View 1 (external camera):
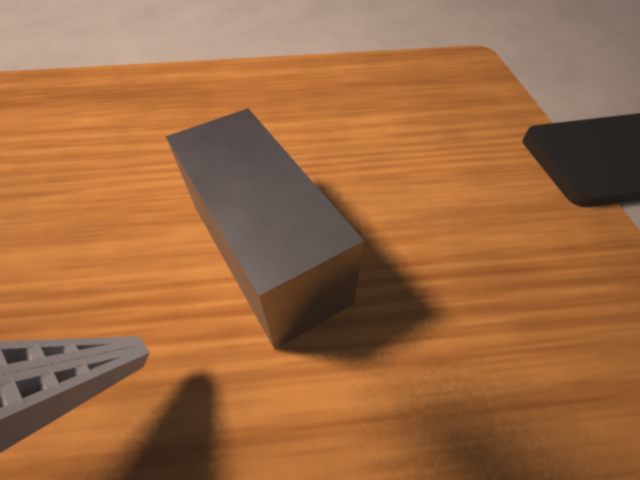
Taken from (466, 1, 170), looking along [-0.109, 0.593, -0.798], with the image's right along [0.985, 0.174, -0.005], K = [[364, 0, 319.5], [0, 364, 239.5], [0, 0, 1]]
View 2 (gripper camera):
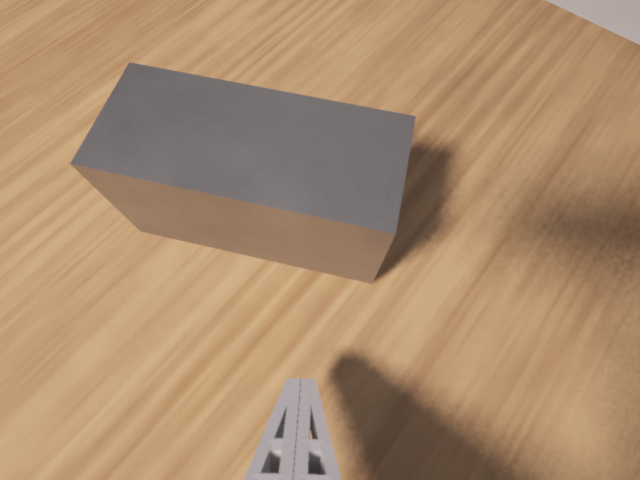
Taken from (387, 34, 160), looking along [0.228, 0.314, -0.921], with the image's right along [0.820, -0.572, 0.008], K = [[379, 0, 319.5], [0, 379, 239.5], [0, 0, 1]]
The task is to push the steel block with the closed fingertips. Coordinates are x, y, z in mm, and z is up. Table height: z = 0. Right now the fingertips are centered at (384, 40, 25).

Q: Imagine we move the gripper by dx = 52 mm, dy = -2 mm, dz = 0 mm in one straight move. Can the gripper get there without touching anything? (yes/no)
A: yes

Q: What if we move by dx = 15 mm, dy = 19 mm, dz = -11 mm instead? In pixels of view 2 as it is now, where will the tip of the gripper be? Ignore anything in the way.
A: (307, 319)

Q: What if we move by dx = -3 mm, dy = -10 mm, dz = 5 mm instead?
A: (309, 423)
